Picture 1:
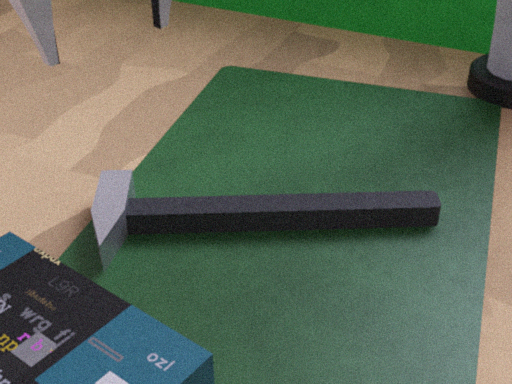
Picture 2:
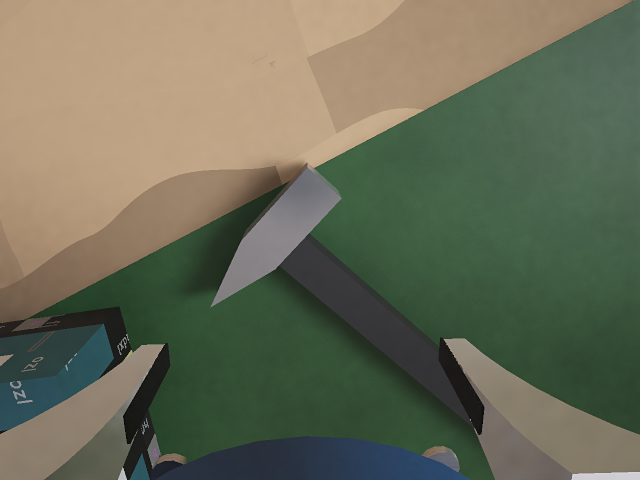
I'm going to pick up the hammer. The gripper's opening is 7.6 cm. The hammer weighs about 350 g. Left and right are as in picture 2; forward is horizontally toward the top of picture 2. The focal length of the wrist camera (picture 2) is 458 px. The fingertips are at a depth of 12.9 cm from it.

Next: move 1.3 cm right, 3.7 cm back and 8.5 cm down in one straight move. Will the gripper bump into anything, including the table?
No.

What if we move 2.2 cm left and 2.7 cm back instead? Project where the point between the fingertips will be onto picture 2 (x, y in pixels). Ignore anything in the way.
[232, 434]

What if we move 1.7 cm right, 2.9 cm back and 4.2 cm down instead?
[349, 363]

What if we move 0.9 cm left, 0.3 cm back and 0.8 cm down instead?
[274, 348]

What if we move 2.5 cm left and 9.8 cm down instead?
[253, 249]

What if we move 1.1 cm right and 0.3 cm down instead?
[341, 346]

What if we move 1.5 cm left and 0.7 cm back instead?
[254, 374]

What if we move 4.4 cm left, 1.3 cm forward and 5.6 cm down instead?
[192, 249]
